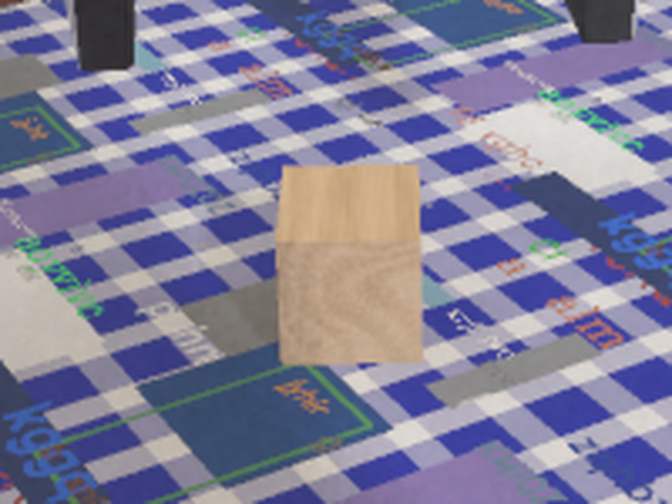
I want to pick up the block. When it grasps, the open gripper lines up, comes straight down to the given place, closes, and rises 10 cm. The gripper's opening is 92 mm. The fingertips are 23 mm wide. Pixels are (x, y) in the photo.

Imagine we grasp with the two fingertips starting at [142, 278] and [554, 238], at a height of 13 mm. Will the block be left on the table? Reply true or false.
false
